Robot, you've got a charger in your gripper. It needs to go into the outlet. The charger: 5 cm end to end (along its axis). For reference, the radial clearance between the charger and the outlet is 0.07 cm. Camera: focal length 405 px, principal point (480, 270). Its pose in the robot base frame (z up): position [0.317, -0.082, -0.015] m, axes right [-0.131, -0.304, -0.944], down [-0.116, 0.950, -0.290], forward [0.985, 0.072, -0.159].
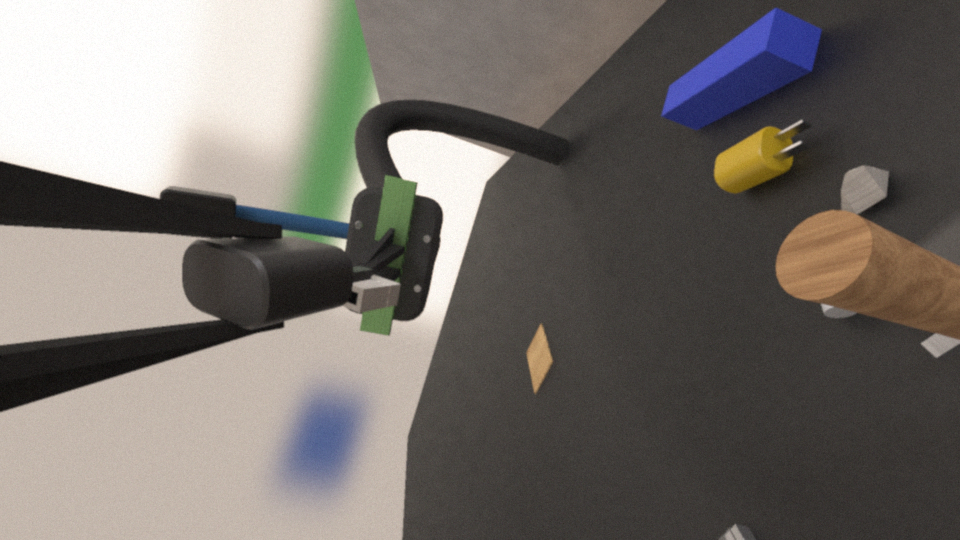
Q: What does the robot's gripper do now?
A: Swing the charger's tail end 3° up in the image, pivoting on its tip. Twist it 3° clockwise, as seen from its tail end. Shift the charger 0.0084 m down in the image and 0.0096 m farther from the camera. Then slide it straight in.

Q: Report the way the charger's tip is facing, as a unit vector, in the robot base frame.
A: [0.85, -0.16, -0.51]

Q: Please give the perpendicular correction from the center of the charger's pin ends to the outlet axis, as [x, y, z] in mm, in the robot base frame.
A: [4.3, 11.3, 3.9]

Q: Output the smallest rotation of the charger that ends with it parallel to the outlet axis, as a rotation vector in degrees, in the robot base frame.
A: [1, 3, 2]

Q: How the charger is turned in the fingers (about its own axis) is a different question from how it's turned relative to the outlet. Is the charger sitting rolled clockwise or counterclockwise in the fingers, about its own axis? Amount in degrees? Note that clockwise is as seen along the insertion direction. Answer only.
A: 12° clockwise

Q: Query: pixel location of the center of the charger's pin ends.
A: (344, 267)

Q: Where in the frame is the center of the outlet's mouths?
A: (330, 289)

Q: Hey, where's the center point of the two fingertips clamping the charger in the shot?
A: (279, 276)

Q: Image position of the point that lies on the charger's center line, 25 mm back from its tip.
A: (292, 274)

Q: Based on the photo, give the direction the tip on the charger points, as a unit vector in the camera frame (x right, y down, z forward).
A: [0.41, -0.10, 0.90]

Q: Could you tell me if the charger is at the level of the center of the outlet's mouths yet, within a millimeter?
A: Yes

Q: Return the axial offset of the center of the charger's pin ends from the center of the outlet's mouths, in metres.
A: 0.0007

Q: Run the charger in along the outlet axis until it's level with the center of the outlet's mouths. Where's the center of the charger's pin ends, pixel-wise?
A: (345, 266)
